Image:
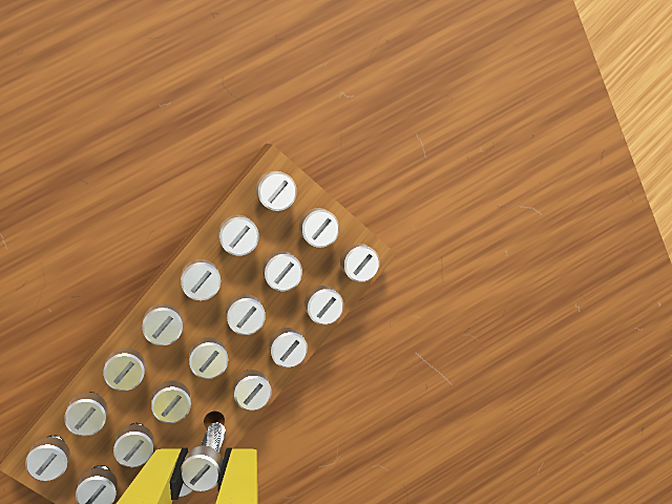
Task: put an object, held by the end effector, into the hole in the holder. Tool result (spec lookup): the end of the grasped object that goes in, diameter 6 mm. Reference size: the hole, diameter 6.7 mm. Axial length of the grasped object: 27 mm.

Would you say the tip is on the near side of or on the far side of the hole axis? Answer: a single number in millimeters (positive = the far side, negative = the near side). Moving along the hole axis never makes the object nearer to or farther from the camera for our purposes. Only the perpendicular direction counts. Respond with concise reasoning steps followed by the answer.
Tip at [216, 430], hole at [214, 420]
Gap along the axis ≈ 2.2 mm
Pushed straight in, it lands at [216, 427]
Its miss has a component of 7.0 px to the far side
Scale that way ≈ 2.9 px/mm
Offset = 7.0 / 2.9 = 2.4 mm
Answer: 2.4
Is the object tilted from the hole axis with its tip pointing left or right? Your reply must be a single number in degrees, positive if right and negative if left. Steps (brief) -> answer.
Tip at [216, 430]
20 mm back along its center line: [204, 462]
If it were straight, that would be at [220, 460]
The difference has a component of 16.2 px left
At about 3.54 px/mm, that's 16.2 / 3.54 = 4.6 mm
Its rear end leans asin(4.6 / 20) = 13° that way, so its tip points right
Answer: 13
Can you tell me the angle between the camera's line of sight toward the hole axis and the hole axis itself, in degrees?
24
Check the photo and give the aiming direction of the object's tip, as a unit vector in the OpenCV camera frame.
[0.00, -0.20, 0.98]
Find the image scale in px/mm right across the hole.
3.2
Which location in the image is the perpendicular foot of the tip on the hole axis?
[214, 423]
